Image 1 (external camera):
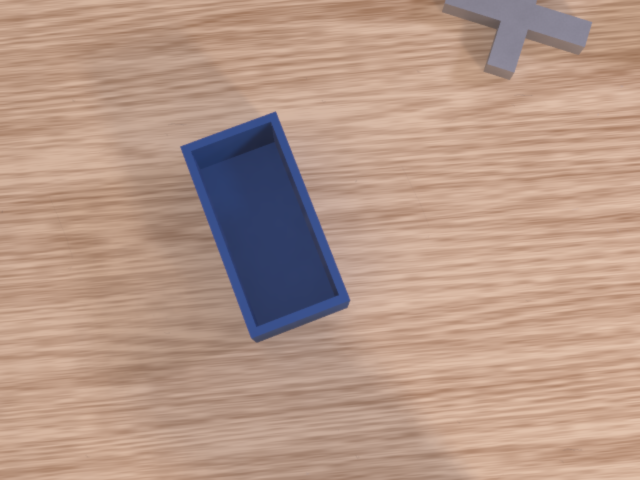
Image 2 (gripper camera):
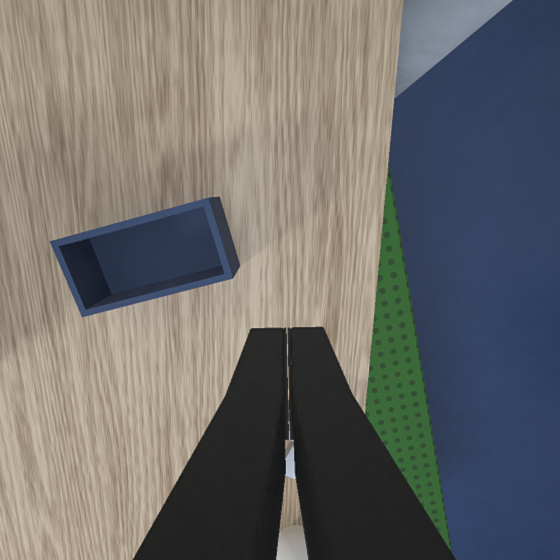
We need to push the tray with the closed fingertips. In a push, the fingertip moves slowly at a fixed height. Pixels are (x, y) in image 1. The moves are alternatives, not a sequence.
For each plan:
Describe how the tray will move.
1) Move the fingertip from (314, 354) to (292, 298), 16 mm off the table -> It slides along with almost no turn.
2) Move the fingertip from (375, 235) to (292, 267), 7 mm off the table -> It slides, and turns clockwise by about 25° (seen from above).
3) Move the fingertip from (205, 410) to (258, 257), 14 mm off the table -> It slides, and turns counterclockwise by about 20° (seen from above).
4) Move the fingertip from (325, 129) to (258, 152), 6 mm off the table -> It slides, and turns counterclockwise by about 20° (seen from above).
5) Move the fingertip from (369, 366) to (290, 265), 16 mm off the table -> It slides along with almost no turn.
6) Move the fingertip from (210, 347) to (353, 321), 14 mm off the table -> It slides, and turns counterclockwise by about 45° (seen from above).
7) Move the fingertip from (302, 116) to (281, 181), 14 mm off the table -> It slides, and turns counterclockwise by about 15° (seen from above).
